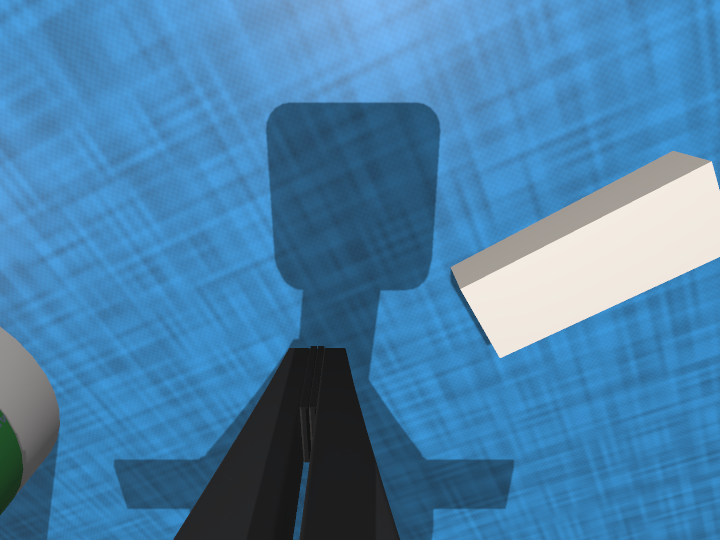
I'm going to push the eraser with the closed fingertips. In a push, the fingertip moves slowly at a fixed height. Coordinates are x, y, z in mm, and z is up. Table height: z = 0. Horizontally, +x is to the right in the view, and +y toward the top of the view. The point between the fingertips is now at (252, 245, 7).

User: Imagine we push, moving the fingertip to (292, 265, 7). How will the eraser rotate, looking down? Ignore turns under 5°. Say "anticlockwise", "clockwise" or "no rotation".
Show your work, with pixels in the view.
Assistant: The push goes from (318, 370) to (493, 299).
In the view, it goes mostly right.
The center of mass is at (582, 259).
The push's line passes through the center of mass.
Pushing right, through the center of mass, slides it with almost no turn.
Answer: no rotation
